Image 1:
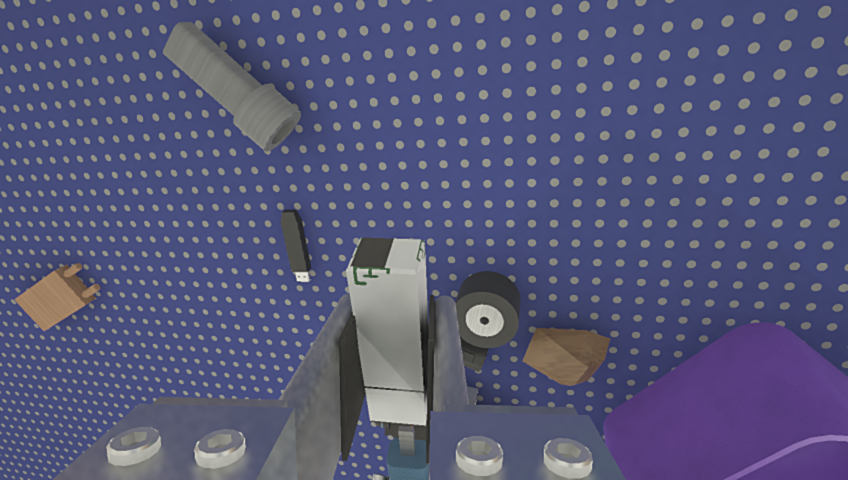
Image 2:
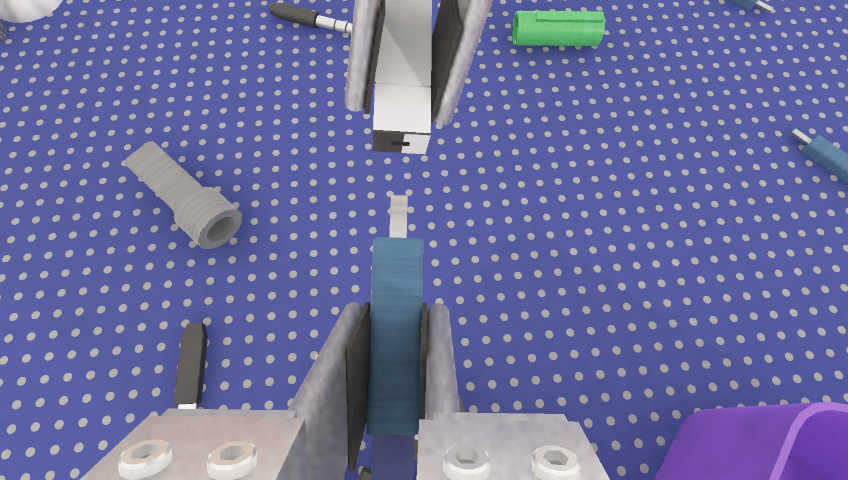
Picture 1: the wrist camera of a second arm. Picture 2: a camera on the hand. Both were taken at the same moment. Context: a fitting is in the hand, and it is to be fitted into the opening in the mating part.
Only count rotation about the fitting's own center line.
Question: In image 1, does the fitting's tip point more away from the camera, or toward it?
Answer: Toward
